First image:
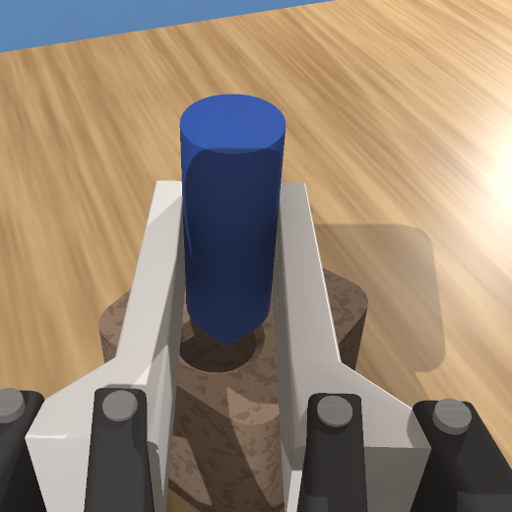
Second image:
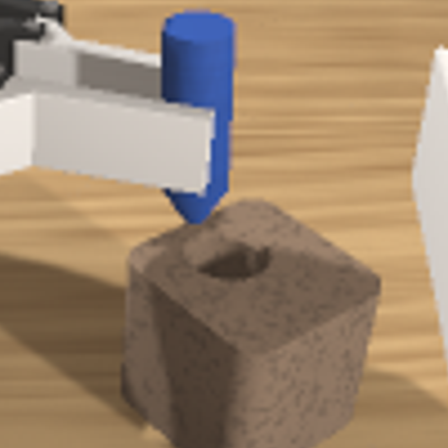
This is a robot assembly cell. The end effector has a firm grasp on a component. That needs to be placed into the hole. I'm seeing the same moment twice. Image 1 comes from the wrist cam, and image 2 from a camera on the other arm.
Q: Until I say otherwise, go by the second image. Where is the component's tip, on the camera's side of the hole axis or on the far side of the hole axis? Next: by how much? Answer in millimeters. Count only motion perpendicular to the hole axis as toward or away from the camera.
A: 1.3 mm to the camera's side
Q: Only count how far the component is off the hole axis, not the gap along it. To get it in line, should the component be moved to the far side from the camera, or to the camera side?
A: To the far side from the camera, 1.3 mm.
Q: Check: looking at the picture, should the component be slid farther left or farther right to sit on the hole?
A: Farther right
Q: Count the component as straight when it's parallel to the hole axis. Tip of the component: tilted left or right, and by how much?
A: Right by 3°
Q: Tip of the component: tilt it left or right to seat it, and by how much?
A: Left by 3°
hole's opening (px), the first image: (216, 335)
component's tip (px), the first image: (227, 335)
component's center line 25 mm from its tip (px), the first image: (229, 255)
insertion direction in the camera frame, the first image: [0.01, 0.76, 0.64]
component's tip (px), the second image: (193, 219)
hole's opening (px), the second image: (227, 253)
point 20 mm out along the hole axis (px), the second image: (234, 192)
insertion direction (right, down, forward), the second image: [-0.05, 0.86, 0.51]
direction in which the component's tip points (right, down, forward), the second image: [0.00, 0.87, 0.50]
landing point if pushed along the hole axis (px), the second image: (190, 252)
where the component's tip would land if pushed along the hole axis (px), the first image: (226, 367)
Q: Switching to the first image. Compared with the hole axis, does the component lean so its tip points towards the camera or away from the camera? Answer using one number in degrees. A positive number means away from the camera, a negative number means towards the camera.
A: +3
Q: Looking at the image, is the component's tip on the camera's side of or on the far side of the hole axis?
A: camera's side
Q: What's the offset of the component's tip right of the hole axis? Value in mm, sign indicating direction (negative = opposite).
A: +2.6
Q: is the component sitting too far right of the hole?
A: yes
